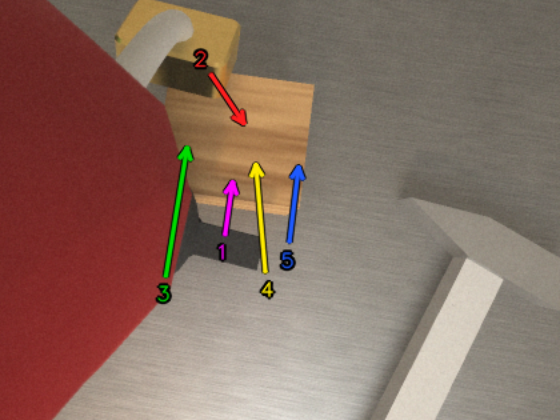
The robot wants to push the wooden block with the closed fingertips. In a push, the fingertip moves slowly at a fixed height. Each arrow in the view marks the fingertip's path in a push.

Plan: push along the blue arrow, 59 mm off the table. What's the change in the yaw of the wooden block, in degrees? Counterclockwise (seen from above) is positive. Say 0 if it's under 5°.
24
